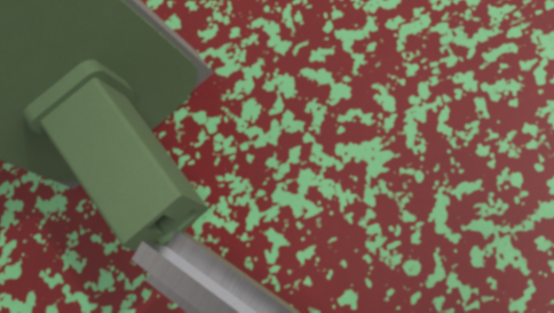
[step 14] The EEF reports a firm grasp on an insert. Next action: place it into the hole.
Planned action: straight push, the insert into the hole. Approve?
Not yet. Swing the insert's back end 14° left and 15° away from the camera, pivoting on its tip. Turn it 7° clockwise, as seen from its back end. Move the insert 4.8 mm right and 2.7 mm away from the camera. Then guide it straight in.
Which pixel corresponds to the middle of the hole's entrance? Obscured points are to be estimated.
(167, 226)
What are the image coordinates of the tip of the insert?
(155, 254)
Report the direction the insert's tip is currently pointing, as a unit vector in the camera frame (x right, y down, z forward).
[-0.80, -0.36, 0.48]
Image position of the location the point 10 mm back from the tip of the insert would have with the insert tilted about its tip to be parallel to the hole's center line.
(182, 293)
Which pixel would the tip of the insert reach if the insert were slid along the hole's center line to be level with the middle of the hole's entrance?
(143, 237)
